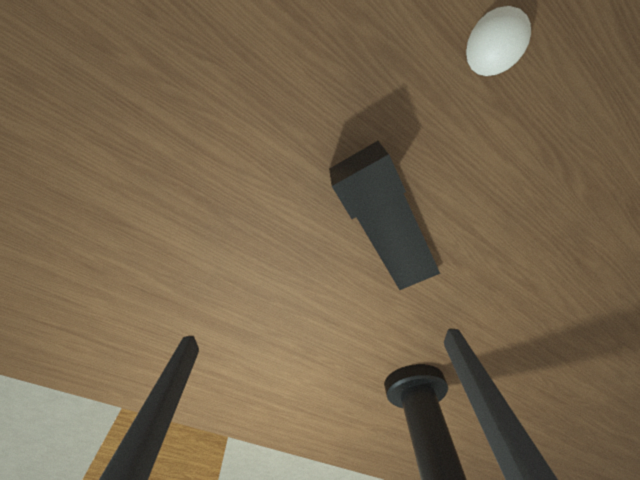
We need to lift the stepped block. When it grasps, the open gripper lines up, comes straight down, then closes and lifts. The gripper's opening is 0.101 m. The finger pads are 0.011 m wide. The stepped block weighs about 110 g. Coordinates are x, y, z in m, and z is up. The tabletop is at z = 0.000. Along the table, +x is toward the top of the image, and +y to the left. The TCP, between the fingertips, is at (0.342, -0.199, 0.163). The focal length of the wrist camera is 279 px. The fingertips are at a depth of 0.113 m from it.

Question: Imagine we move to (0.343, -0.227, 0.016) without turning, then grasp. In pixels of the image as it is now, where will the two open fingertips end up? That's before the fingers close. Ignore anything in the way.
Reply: (291, 192) and (410, 189)

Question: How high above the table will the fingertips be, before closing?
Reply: 0.016 m

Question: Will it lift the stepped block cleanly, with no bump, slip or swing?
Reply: No.

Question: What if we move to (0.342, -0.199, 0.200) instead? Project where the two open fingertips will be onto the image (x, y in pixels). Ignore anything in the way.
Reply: (153, 447) and (493, 437)

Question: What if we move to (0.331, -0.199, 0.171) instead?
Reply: (196, 376) and (446, 369)

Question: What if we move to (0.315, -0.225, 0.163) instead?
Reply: (266, 378) and (486, 372)

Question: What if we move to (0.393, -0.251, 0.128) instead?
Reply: (322, 188) and (564, 182)

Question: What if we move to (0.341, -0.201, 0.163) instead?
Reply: (201, 343) and (449, 336)

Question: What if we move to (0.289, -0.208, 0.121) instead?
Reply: (254, 338) and (412, 334)

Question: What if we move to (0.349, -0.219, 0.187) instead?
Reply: (226, 389) and (540, 381)
